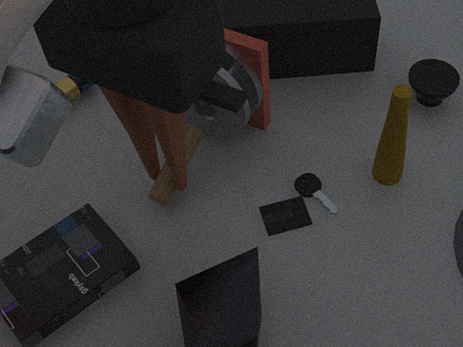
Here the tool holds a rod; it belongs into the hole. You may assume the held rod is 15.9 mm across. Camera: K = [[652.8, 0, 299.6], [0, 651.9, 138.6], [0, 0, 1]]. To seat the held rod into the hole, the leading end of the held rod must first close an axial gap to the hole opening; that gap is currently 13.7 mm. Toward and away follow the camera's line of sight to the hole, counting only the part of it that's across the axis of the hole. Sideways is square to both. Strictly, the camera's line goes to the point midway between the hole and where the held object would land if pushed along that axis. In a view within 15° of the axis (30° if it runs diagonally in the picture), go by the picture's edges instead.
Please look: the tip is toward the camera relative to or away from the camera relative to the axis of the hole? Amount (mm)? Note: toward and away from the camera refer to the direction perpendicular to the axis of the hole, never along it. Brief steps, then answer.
Tip at (194,128), hole at (204,108)
Gap along the axis ≈ 13.7 mm
Pushed straight in, it lands at (204,115)
Its miss has a component of 5.0 px away from the camera
Scale that way ≈ 0.73 px/mm
Offset = 5.0 / 0.73 = 6.8 mm
Final answer: Away, 6.8 mm
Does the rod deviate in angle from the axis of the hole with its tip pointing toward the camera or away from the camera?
Toward
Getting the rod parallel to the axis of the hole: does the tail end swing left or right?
Left
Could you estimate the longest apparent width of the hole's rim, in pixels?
25 px
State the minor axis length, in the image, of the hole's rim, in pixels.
13 px
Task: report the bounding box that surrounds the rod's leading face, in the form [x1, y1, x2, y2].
[187, 124, 202, 132]
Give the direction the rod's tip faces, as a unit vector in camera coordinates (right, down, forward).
[0.39, -0.87, 0.30]
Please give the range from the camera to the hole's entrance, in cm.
48.1 cm
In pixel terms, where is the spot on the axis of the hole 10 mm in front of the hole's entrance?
(197,118)
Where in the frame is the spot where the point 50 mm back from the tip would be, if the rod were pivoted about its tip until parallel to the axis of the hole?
(156,178)
